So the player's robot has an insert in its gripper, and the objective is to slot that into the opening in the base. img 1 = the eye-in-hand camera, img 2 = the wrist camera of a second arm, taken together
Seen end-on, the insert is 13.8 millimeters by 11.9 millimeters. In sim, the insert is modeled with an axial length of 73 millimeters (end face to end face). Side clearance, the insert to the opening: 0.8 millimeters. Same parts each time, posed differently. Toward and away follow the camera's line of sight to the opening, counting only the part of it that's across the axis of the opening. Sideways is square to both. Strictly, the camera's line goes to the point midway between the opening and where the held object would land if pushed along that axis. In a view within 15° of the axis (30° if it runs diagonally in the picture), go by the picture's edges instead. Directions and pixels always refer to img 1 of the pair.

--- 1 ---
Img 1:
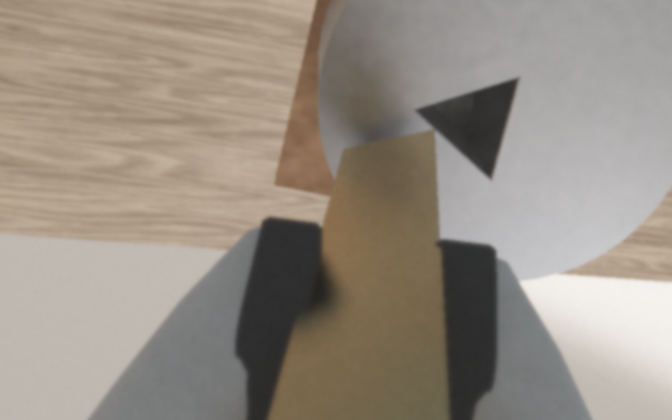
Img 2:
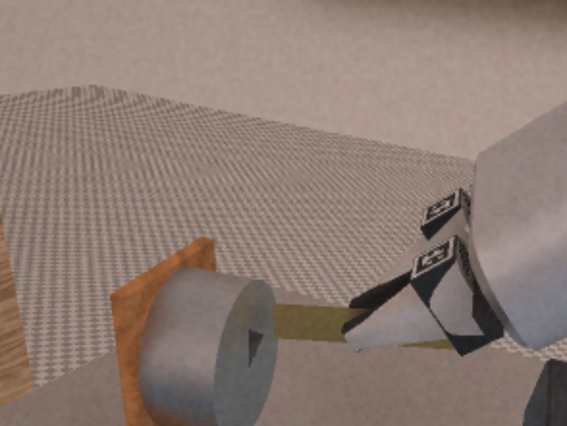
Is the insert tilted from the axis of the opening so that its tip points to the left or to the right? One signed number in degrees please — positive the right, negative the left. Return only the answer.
8

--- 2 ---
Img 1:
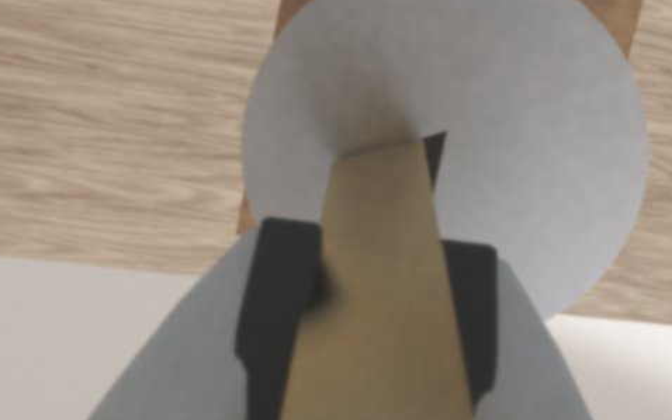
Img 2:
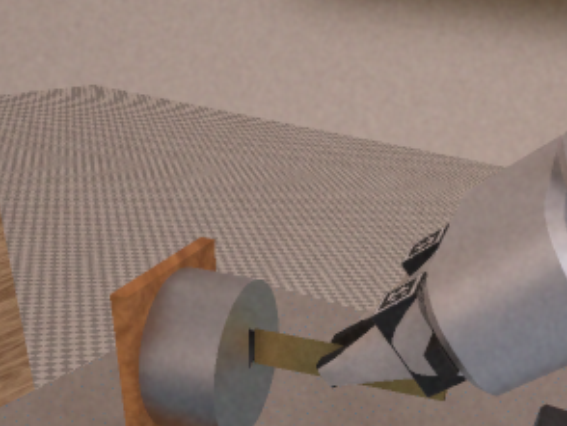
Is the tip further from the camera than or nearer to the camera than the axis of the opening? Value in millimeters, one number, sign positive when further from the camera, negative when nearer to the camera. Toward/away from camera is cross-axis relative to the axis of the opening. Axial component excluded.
0
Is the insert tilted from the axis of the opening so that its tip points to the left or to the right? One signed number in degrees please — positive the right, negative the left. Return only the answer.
-2
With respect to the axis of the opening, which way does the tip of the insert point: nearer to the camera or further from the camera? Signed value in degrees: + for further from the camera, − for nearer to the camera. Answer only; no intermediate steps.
-1

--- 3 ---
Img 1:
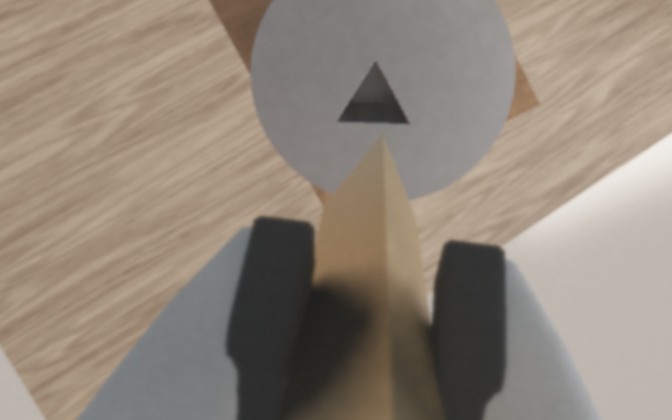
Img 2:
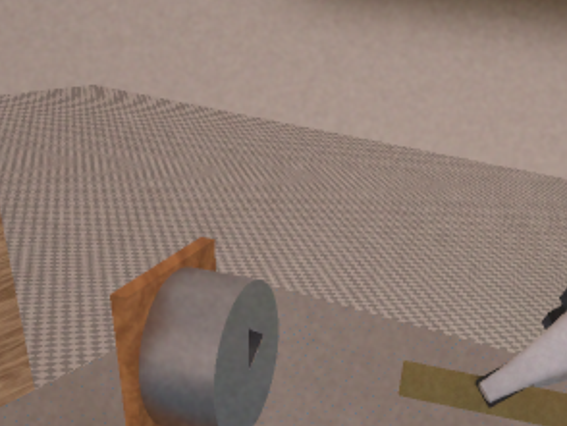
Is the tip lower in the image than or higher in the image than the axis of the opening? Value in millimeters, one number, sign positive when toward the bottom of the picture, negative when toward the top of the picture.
0
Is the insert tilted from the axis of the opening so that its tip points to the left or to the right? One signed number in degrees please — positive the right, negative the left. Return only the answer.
2
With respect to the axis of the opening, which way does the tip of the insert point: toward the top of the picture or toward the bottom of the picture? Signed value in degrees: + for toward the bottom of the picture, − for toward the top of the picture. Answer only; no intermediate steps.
1
